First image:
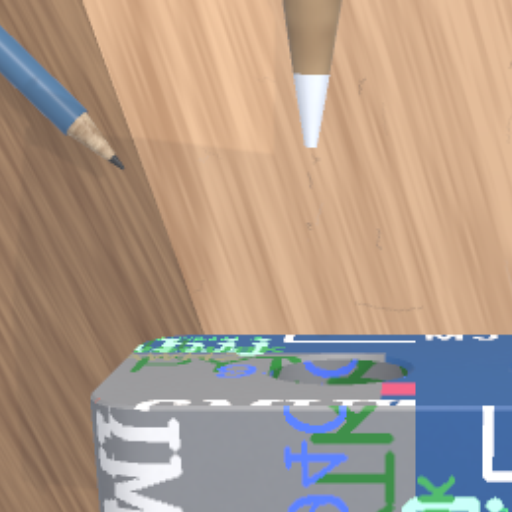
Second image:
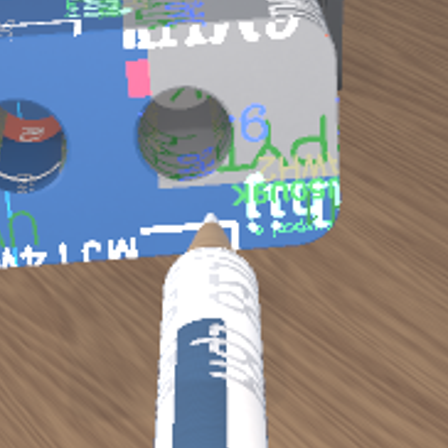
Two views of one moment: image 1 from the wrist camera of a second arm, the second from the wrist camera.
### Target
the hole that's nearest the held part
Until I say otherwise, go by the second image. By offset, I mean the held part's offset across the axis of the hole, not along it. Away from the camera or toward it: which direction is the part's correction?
Toward the camera.
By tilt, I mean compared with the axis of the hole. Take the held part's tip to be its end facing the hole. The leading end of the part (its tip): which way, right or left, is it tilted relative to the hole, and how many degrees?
Right, 2°
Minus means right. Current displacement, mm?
-2.5 mm
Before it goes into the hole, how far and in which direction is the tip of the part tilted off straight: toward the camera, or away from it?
2° away from the camera
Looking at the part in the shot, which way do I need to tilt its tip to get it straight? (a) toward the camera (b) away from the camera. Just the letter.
a
